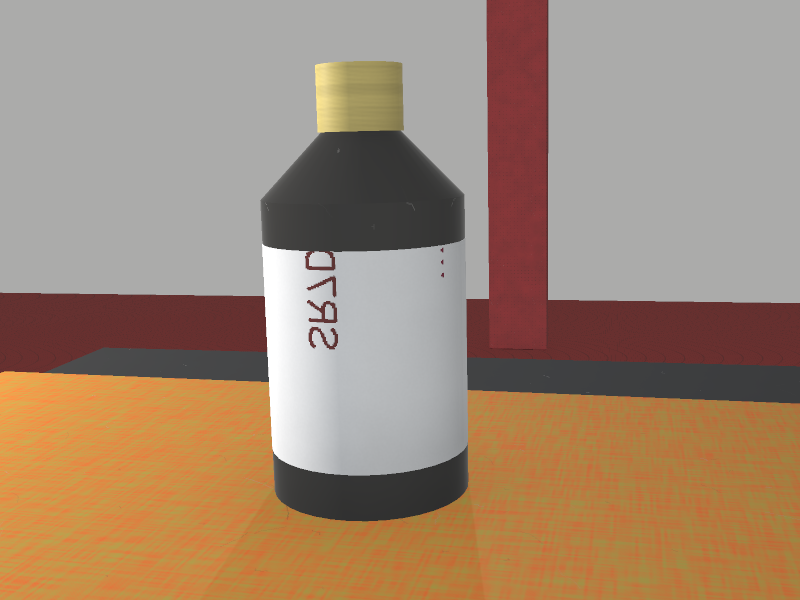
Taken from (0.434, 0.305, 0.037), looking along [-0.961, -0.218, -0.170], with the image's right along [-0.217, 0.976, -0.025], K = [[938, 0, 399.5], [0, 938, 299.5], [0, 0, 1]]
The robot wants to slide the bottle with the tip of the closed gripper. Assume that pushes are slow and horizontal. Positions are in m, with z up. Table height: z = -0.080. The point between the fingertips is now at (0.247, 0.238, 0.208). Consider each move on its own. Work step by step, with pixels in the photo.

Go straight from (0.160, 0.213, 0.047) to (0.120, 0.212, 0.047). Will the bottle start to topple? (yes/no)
Center of mass: (366, 319)
Path: (297, 107) to (332, 110)
The push is 0.127 m up, and the edge of the base is 0.033 m past the center of mass.
Tipping takes table friction over about 0.3, and most tables have more.
Answer: yes

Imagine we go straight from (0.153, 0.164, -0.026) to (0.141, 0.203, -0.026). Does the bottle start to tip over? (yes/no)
Center of mass: (366, 319)
Path: (172, 336) to (294, 332)
The push is 0.054 m up, and the edge of the base is 0.033 m past the center of mass.
Tipping takes table friction over about 0.6, and most tables have less.
Answer: no

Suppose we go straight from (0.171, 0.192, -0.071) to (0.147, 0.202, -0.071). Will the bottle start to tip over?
Center of mass: (366, 319)
Path: (237, 491) to (294, 466)
The push is 0.009 m up, and the edge of the base is 0.033 m past the center of mass.
Tipping takes table friction over about 3.7, and most tables have less.
Answer: No
